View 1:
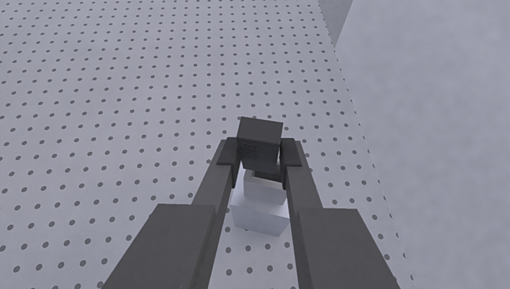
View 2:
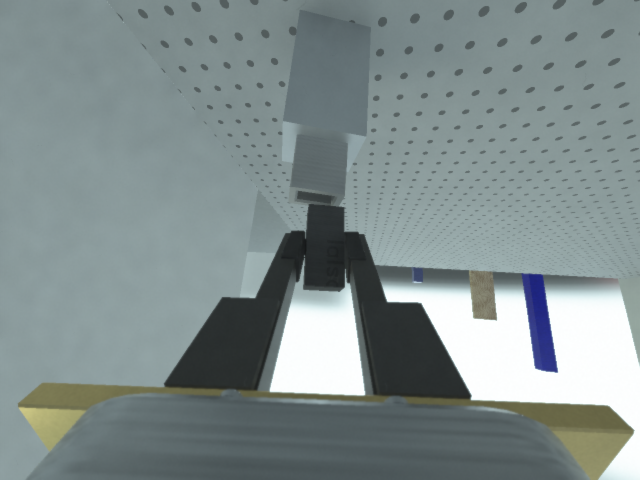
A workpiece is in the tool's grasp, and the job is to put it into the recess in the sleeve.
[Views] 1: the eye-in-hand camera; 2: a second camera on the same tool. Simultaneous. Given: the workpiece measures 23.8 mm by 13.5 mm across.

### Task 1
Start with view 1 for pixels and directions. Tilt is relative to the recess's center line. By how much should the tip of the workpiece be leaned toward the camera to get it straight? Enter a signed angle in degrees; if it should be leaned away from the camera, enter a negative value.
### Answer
6°
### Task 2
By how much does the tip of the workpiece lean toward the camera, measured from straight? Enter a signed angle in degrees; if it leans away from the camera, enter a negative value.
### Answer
-6°
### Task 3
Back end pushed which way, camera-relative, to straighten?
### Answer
Away from the camera.
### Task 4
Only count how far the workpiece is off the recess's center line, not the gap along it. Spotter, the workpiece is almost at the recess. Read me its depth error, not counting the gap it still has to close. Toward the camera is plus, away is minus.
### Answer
-1.9 mm
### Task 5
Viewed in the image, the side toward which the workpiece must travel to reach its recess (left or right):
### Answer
Right
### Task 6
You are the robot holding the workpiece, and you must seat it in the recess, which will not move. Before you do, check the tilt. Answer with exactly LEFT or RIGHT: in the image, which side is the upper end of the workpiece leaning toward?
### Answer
LEFT
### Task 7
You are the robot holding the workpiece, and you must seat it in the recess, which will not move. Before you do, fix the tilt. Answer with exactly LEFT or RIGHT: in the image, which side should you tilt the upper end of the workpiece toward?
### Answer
RIGHT
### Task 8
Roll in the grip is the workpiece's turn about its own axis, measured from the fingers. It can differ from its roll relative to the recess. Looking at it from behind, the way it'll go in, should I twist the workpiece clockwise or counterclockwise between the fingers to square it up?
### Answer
counterclockwise
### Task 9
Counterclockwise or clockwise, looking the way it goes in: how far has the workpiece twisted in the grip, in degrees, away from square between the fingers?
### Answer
clockwise, 9 degrees
